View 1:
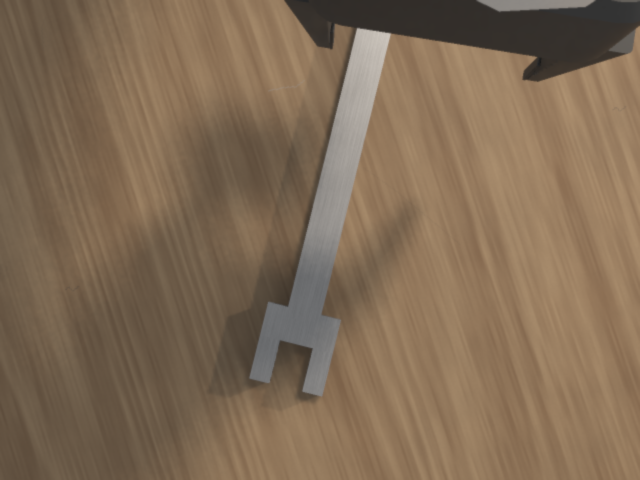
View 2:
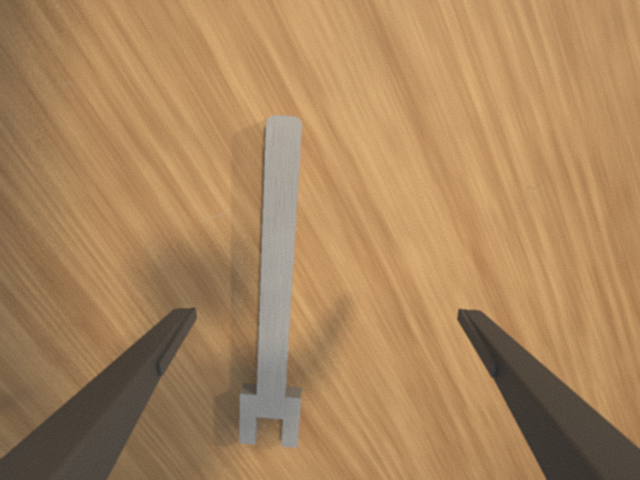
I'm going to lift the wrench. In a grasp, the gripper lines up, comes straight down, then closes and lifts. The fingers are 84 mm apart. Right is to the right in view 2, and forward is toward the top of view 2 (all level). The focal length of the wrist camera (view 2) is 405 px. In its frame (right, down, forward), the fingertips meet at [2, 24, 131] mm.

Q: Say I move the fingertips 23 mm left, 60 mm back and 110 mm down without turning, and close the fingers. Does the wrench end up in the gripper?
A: Yes.

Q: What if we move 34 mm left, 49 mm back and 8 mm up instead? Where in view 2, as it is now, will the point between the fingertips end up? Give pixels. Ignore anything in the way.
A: [226, 448]

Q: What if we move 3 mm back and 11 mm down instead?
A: [326, 305]

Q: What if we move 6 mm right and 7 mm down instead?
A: [344, 302]

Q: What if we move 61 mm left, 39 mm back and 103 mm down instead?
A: [224, 283]
